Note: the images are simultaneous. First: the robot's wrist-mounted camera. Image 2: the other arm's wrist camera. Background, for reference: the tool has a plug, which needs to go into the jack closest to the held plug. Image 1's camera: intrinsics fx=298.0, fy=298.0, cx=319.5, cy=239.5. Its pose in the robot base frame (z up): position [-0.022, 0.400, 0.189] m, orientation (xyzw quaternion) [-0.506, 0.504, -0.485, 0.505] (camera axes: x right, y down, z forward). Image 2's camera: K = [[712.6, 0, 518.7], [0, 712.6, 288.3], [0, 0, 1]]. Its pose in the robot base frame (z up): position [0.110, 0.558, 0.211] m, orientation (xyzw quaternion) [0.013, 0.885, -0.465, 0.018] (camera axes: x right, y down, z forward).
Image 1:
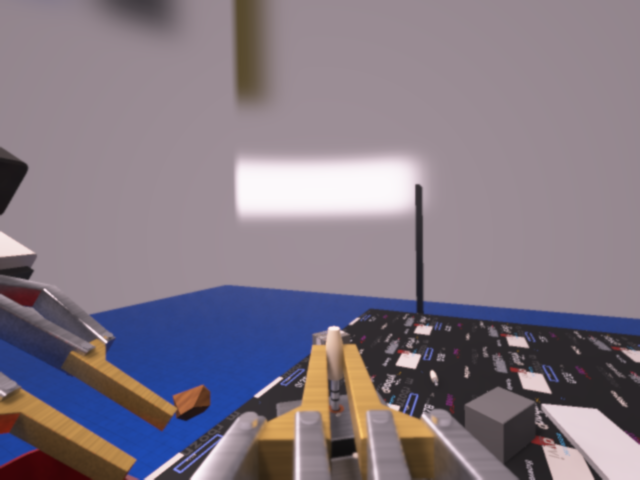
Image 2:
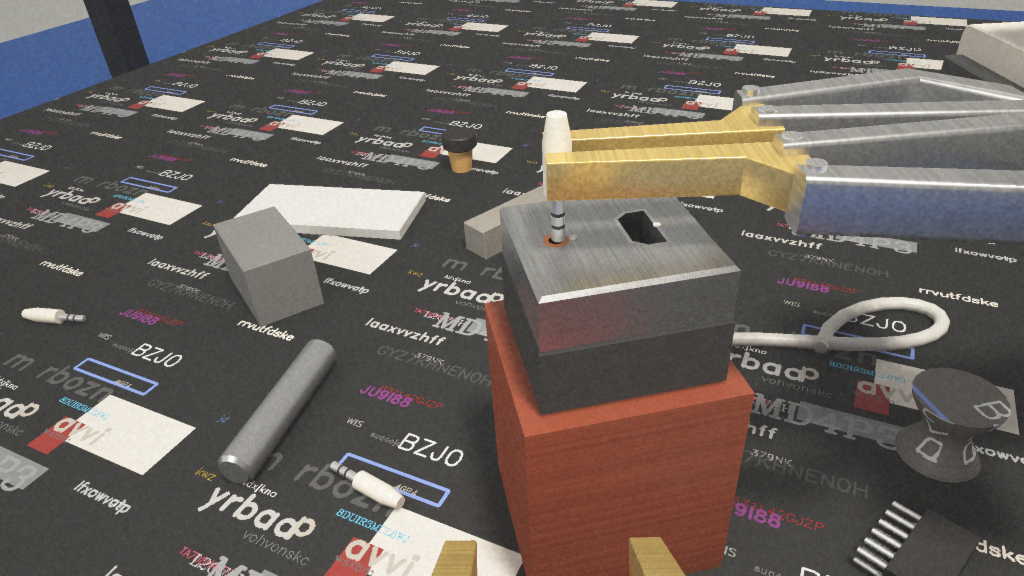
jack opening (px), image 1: x=336, y=408
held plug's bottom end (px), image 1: x=335, y=409
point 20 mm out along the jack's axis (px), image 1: x=335, y=362
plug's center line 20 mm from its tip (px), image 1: x=334, y=362
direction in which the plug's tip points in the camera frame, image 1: [0.02, 1.00, 0.02]
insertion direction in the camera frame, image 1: [0.02, 1.00, 0.02]
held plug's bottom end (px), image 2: x=558, y=240
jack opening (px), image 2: x=555, y=240
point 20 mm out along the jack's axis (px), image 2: x=554, y=170
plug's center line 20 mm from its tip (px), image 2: x=557, y=170
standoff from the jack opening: 0.1 mm
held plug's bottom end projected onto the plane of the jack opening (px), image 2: x=558, y=240
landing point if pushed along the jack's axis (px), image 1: x=335, y=409
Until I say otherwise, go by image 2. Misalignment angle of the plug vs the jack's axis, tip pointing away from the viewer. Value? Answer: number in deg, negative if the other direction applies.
0
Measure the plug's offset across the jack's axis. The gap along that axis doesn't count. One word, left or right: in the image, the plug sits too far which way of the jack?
right
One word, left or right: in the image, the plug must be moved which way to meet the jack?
left
